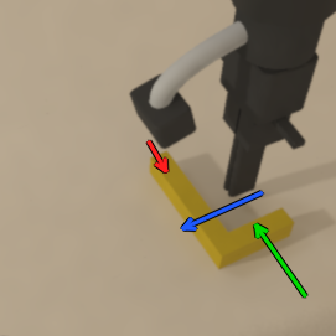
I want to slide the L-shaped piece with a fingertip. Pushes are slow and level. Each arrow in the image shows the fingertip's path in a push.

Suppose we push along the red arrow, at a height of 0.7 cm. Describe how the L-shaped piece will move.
It slides along with almost no turn.
